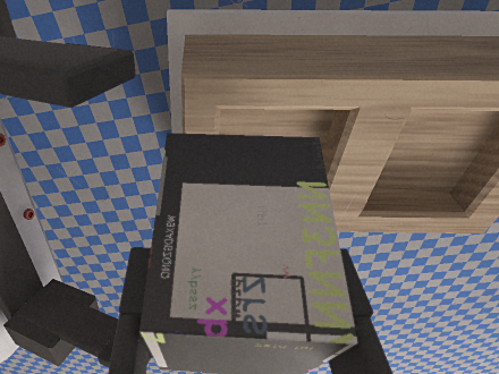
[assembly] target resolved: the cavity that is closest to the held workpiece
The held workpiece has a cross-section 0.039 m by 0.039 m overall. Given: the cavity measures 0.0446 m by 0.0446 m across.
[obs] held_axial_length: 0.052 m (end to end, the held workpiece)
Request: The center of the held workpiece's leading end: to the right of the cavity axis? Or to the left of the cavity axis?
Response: left

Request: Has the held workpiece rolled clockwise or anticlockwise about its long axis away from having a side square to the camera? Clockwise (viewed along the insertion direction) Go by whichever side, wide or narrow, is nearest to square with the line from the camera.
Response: clockwise

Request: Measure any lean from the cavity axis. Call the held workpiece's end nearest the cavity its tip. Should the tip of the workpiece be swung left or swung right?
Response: It should be swung left.

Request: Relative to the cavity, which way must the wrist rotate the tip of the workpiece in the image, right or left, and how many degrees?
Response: Left, 7 degrees

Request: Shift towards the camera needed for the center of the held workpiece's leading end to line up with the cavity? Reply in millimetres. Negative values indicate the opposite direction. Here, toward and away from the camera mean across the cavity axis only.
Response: -16.5

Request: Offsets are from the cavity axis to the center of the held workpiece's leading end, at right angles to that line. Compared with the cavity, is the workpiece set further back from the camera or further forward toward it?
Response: Further forward

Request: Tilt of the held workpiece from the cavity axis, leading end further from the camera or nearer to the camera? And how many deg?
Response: 12° nearer

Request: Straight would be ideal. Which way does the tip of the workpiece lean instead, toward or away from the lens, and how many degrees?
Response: Toward the lens, 12°
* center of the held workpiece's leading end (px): (234, 184)
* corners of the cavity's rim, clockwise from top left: (220, 111), (352, 112), (316, 213), (214, 211)
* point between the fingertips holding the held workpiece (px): (234, 275)
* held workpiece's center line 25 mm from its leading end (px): (235, 255)
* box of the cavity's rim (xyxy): [214, 111, 352, 213]
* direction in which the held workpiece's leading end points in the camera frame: [0.06, -0.87, 0.49]
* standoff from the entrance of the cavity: 26.8 mm
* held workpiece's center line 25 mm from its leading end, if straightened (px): (242, 242)
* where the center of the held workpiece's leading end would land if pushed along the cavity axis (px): (229, 141)
